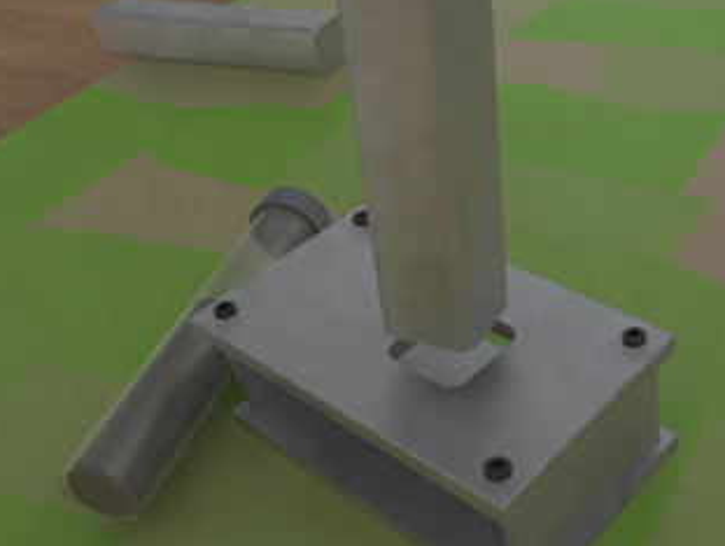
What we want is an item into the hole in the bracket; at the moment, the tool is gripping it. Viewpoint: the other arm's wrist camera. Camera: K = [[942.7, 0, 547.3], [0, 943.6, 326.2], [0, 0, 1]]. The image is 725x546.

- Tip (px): (447, 318)
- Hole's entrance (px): (452, 342)
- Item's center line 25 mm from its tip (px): (435, 195)
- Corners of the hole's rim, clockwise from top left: (380, 352), (450, 297), (523, 332), (453, 392)
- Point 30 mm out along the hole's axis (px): (422, 208)
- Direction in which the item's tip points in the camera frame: [0.02, 0.82, 0.57]

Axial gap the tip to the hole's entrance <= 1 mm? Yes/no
No
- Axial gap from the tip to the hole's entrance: 6.1 mm
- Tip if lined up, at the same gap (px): (446, 317)
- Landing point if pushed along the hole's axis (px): (452, 342)

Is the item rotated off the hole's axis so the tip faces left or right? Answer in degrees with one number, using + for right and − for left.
-5.8

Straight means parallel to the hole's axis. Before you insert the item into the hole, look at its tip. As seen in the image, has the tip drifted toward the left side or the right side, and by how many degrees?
The left side, 5.8 degrees

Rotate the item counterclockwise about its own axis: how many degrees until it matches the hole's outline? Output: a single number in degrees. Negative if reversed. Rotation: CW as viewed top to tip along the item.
-18.2

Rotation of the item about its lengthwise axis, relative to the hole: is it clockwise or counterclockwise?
Counterclockwise

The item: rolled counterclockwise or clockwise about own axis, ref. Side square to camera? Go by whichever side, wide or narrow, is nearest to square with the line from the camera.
Clockwise

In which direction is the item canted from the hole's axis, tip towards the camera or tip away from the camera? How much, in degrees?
4.6° towards

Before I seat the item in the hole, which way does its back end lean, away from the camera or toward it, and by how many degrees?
Away from the camera, by 4.6 degrees.
